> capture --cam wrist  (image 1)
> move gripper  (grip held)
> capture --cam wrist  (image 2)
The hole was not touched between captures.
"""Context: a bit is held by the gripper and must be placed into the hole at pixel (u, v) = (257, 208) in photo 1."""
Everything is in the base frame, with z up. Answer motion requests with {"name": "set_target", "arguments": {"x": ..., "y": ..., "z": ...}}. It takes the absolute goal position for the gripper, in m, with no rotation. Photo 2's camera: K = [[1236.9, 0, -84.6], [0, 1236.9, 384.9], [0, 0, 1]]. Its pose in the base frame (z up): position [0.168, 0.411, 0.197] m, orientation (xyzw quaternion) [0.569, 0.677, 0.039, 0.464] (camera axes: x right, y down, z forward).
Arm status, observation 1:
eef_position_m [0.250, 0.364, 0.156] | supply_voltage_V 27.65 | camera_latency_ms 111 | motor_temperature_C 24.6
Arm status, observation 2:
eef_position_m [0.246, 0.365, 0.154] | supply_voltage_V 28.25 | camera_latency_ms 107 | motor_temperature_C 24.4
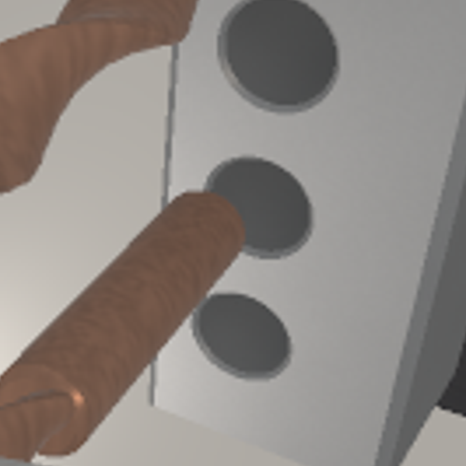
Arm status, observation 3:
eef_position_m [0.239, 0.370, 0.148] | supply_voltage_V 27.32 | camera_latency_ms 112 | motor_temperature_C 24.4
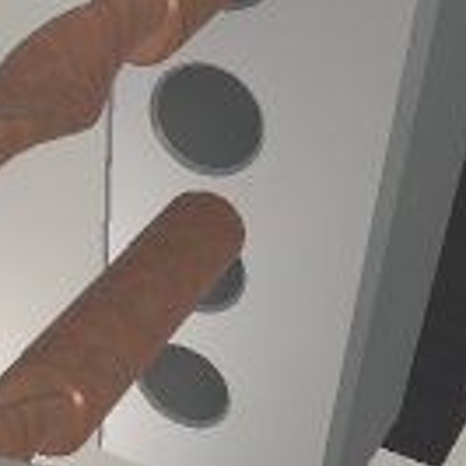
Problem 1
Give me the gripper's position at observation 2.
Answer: [0.246, 0.365, 0.154]
